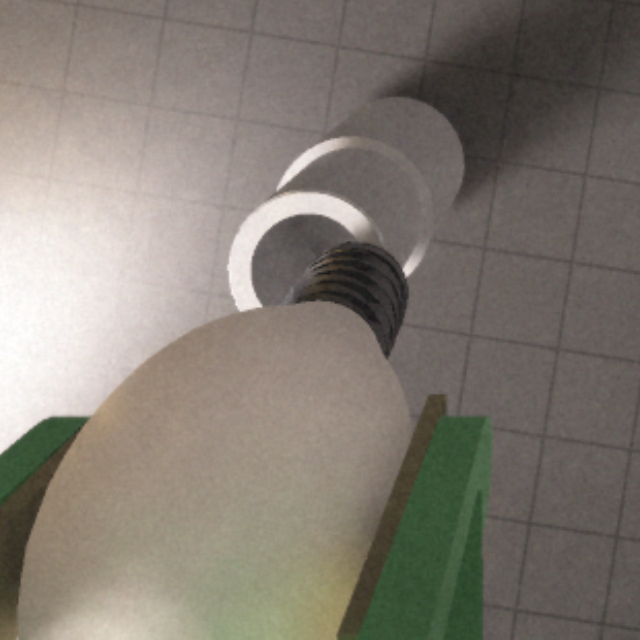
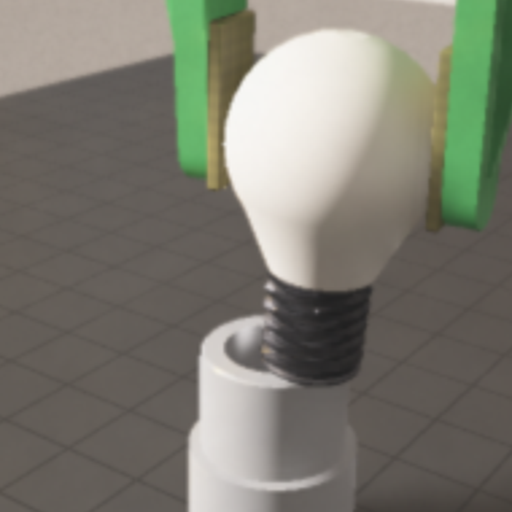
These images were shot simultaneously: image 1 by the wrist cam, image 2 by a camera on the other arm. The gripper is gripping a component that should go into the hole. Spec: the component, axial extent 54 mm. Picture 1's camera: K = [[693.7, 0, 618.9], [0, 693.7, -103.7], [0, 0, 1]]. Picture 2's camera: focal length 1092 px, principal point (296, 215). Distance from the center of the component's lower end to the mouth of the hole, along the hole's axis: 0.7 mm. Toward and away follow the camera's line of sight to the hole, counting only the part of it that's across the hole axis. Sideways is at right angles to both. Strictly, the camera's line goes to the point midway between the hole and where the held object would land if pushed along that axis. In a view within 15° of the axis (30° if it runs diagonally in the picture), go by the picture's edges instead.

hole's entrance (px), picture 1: (308, 271)
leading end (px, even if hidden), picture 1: (355, 294)
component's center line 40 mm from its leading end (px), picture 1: (226, 525)
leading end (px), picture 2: (310, 362)
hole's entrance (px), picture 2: (276, 347)
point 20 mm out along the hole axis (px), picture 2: (279, 236)
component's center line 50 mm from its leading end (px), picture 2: (348, 60)
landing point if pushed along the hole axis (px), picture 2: (309, 366)
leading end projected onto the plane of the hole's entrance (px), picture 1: (356, 291)
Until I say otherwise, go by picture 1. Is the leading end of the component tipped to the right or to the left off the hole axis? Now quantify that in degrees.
left, 3°
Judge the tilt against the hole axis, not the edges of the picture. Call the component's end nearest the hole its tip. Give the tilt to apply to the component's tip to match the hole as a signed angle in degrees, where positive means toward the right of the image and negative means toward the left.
+3°
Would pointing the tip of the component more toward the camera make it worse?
No
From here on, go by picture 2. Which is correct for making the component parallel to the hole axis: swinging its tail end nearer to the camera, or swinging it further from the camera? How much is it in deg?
further, 1°
